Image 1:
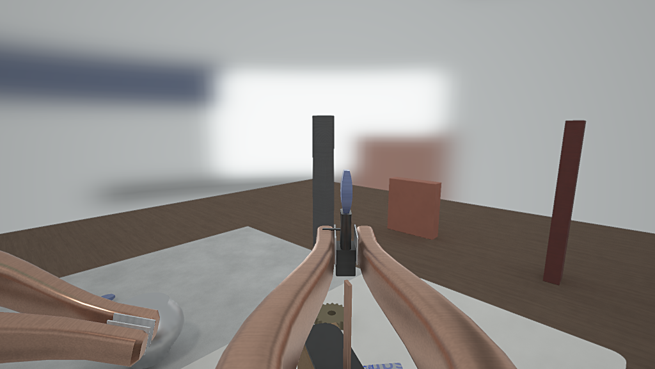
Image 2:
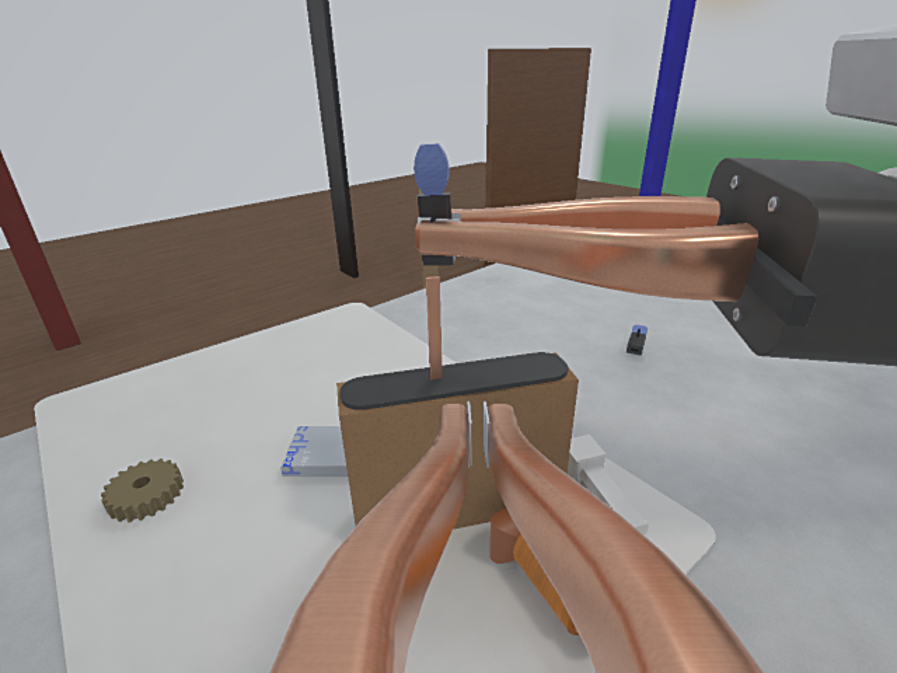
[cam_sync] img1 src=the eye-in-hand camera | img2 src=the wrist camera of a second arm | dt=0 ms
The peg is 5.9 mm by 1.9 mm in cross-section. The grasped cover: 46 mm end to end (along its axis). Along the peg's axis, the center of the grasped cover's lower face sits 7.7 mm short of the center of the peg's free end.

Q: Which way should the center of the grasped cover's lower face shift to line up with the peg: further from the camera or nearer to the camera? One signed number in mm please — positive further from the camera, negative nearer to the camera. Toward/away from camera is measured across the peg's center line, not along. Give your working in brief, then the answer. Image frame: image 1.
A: Image 1: leading end at (344, 270), peg at (348, 282)
Image 2: leading end at (439, 262), peg at (432, 277)
Let g be the gap along the axis, d the offset away from image 1's camera, and s the offset to the right in image 1
s ≈ -1.5 mm
In image 1 it looks 5.2 mm out along the axis: 0.88 g + 0.47 d = 5.2
In image 2 it looks 2.9 mm across the axis (right is positive): -0.98 d + 0.22 s = 2.9
Solving: g = 7.7 mm, d = -3.3 mm
Final answer: 3.3
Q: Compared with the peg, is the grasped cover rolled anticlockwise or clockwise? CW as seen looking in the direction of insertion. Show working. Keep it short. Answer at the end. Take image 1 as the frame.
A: Across its leading end, its midline runs from (335, 270) to (354, 270)
Matched to the peg, that would run from (336, 272) to (353, 269)
So it's rolled about 20° clockwise
Final answer: Clockwise
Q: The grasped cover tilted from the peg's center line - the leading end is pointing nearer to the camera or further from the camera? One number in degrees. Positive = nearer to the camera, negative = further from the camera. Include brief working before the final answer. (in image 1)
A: Leading end at (344, 270)
30 mm back along its center line: (345, 206)
If it were straight, that would be at (345, 207)
The difference has a component of 0.9 px further from the camera
At about 0.58 px/mm, that's 0.9 / 0.58 = 1.6 mm
Its top leans asin(1.6 / 30) = 3° that way, so its leading end points nearer to the camera
Final answer: 3
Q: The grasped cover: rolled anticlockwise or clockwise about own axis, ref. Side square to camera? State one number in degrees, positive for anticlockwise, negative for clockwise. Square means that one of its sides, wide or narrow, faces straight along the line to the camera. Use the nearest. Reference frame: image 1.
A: 3
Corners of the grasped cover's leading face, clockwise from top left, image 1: (335, 265), (353, 265), (355, 276), (335, 276)
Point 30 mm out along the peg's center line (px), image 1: (348, 222)
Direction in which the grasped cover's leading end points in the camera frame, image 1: [-0.01, 0.99, 0.13]
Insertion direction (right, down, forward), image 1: [0.00, 0.98, 0.19]
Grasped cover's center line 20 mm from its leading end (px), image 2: (435, 214)
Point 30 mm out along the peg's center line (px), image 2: (430, 207)
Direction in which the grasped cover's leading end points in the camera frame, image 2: [0.07, 0.88, 0.47]
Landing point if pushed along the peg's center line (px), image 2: (439, 279)
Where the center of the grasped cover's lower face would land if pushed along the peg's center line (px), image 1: (344, 286)
